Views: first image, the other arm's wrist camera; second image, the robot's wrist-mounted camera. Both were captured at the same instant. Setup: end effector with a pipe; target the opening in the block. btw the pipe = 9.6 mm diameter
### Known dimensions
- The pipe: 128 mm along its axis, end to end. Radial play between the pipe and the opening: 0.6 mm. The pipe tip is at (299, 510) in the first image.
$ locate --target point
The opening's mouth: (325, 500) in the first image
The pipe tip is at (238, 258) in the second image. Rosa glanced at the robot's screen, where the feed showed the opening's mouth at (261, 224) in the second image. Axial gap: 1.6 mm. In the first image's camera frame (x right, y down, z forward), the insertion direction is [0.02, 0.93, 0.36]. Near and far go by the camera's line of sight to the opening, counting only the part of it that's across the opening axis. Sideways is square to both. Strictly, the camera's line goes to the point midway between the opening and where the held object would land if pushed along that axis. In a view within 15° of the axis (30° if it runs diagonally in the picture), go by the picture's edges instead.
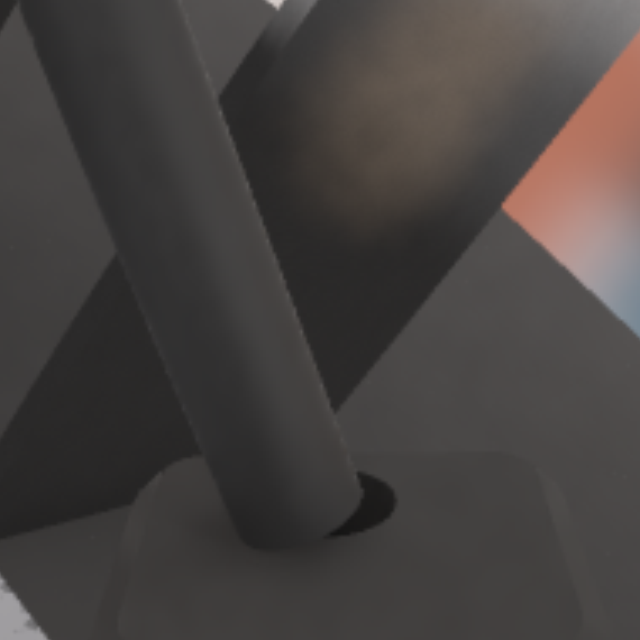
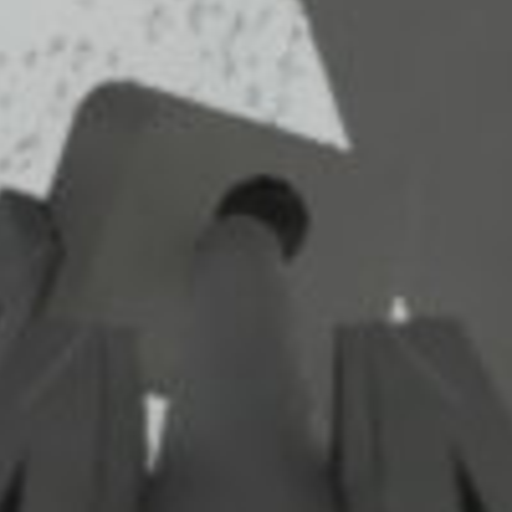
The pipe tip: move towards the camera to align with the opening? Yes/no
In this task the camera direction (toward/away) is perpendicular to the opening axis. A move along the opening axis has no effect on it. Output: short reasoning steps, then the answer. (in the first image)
The first image: tip at (299, 510), opening at (325, 500)
The second image: tip at (238, 258), opening at (261, 224)
Let g be the gap along the axis, d the offset away from the first image's camera, and s the offset to the right in the first image
s ≈ -2.0 mm
In the first image it looks -0.6 mm out along the axis: 0.87 g + 0.48 d + 0.01 s = -0.6
In the second image it looks 4.5 mm across the axis (down is positive): -0.98 d - 0.22 s = 4.5
Solving: g = 1.6 mm, d = -4.1 mm
Answer: No
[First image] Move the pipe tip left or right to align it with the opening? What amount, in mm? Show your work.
Tip at (299, 510), opening at (325, 500)
Gap along the axis ≈ 1.6 mm
Pushed straight in, it lands at (299, 529)
Its miss has a component of 26.9 px left
Scale that way ≈ 13.34 px/mm
Offset = 26.9 / 13.34 = 2.0 mm
Answer: Right, 2.0 mm
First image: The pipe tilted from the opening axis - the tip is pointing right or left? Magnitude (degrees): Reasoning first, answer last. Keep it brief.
Tip at (299, 510)
30 mm back along its center line: (145, 124)
If it were straight, that would be at (285, 95)
The difference has a component of 140.4 px left
At about 15.64 px/mm, that's 140.4 / 15.64 = 9.0 mm
Its rear end leans asin(9.0 / 30) = 17° that way, so its tip points right
Answer: Right, 17 deg
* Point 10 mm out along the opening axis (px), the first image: (323, 380)
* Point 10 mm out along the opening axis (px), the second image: (291, 239)
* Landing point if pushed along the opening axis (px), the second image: (233, 256)
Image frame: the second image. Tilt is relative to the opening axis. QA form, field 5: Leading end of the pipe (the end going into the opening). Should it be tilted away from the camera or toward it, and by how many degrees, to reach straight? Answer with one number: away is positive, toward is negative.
-16°
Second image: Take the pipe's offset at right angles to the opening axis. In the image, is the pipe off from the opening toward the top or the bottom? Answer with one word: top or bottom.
bottom
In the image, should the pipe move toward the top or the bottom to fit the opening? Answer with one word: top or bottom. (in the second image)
top
